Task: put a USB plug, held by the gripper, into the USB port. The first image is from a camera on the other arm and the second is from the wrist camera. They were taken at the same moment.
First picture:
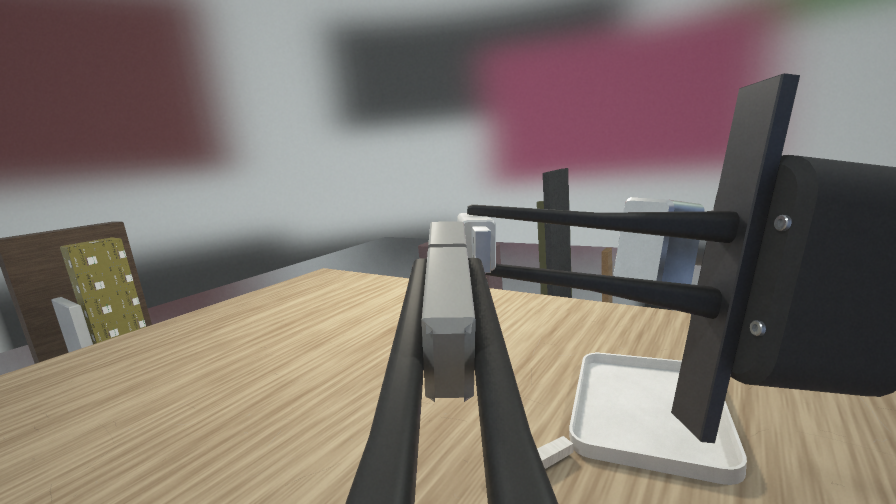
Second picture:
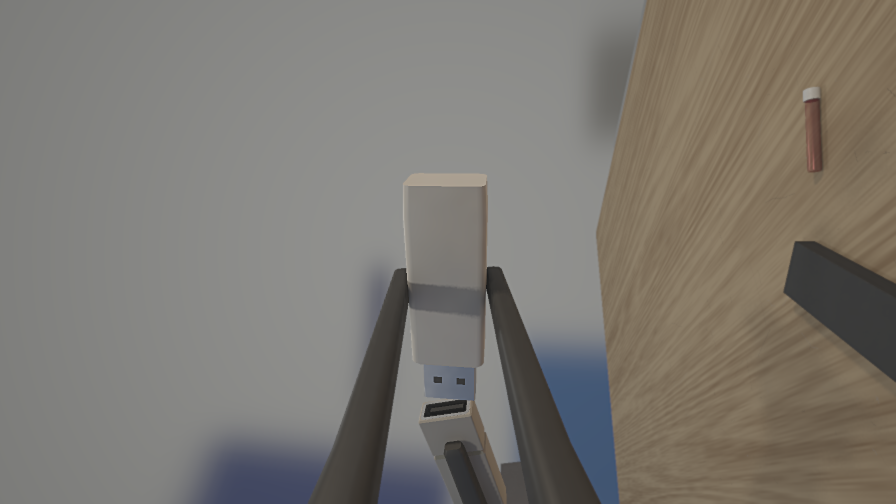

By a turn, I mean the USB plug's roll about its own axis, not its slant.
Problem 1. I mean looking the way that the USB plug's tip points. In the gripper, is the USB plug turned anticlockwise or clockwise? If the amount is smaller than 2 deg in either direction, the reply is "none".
Clockwise
